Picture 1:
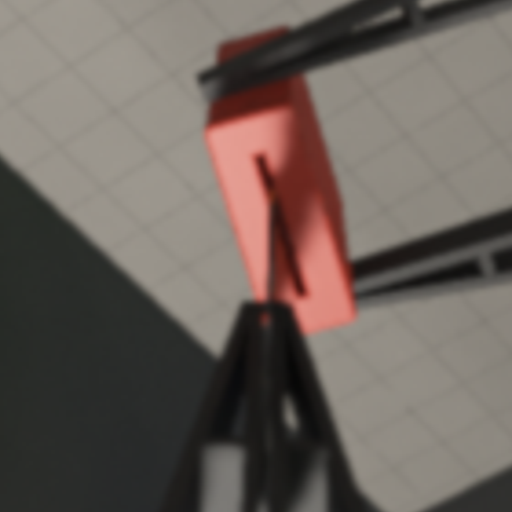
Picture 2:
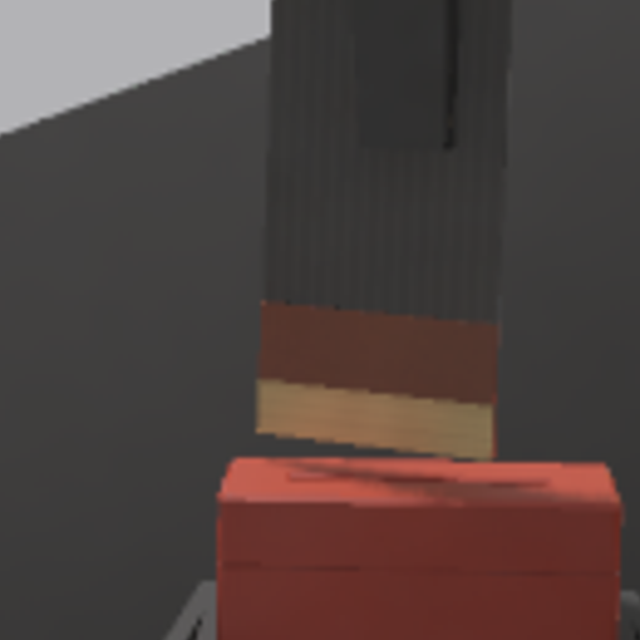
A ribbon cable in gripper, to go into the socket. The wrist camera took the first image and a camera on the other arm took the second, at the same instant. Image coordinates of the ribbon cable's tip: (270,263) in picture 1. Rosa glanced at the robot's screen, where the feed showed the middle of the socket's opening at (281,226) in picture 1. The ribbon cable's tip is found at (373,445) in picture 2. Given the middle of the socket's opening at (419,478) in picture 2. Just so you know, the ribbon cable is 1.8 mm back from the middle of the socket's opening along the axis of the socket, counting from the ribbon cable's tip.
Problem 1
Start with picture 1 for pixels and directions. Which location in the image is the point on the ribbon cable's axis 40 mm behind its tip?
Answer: (264,434)
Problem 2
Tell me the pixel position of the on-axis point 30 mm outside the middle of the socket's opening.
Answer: (281,343)
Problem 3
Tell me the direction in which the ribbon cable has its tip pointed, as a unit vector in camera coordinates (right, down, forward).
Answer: [0.05, -0.19, 0.98]
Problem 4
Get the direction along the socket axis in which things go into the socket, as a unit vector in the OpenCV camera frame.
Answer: [0.04, -0.21, 0.98]
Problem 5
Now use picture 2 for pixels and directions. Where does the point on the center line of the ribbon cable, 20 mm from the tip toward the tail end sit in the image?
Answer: (383,177)
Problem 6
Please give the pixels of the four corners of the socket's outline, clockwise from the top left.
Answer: (292,473), (547,479), (548,483), (290,478)
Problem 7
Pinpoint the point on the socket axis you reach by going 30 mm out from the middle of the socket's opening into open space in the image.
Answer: (425,68)
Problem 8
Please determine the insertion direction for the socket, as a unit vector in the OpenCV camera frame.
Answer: [-0.01, 1.00, 0.09]
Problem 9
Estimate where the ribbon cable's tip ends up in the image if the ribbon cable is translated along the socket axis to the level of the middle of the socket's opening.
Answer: (372,469)
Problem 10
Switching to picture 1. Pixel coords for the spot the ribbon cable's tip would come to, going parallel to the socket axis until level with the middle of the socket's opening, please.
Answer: (270,257)
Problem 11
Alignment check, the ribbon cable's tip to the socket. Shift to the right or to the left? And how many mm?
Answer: Right, 1.3 mm
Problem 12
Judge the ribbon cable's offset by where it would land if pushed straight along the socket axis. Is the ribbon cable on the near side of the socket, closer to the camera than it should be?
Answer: No
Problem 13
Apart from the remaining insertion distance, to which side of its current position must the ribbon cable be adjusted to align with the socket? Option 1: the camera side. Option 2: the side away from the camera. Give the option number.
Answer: 1
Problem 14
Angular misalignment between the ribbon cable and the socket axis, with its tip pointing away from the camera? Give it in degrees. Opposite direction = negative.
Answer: 1
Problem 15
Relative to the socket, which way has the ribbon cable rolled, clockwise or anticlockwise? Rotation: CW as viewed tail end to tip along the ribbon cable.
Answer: Clockwise
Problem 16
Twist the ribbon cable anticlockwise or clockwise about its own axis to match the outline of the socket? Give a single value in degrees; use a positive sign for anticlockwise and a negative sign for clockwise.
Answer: 17
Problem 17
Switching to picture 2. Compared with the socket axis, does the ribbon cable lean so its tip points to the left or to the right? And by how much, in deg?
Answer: Left, 1°
